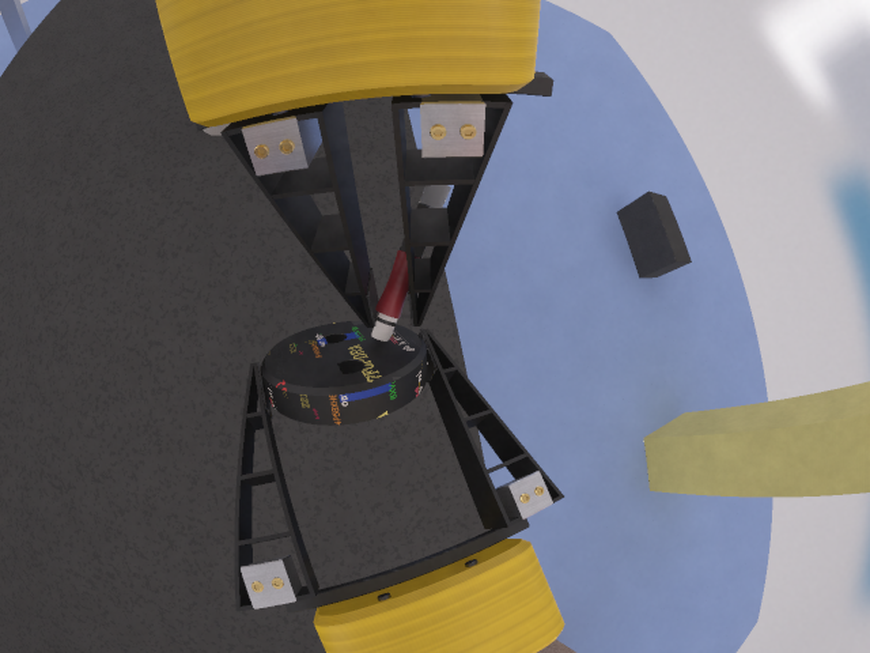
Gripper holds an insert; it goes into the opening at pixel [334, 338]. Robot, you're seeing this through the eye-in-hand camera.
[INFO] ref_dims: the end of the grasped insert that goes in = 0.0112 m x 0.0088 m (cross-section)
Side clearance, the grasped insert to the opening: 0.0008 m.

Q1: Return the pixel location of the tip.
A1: (377, 337)
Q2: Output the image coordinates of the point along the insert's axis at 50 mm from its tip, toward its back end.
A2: (417, 238)
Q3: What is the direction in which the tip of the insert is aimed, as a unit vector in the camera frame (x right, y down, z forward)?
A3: [-0.38, 0.92, 0.10]
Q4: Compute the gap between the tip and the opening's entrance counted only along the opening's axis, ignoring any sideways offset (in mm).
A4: 2.4 mm
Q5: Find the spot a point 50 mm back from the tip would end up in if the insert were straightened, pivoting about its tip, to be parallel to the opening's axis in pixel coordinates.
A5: (369, 230)
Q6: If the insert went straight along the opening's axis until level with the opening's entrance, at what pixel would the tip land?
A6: (378, 341)
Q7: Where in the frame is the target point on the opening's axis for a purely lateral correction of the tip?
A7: (333, 333)
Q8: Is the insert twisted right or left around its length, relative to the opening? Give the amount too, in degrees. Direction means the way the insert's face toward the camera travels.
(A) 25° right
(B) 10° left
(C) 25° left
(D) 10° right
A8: C
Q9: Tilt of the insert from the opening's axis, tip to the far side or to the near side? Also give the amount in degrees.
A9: Near side, 7°
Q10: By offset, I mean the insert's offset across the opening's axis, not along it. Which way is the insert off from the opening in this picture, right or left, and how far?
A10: Right, 21.4 mm
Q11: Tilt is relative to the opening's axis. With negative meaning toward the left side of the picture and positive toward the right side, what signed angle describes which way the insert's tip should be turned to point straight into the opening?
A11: +27°
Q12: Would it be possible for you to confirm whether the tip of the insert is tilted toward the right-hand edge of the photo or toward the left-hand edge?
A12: It is tilted toward the left-hand edge.
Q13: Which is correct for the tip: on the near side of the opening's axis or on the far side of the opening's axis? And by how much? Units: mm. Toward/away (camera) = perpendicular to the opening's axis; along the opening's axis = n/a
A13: Near side, 11.8 mm
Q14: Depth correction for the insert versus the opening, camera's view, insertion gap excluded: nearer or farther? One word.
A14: farther
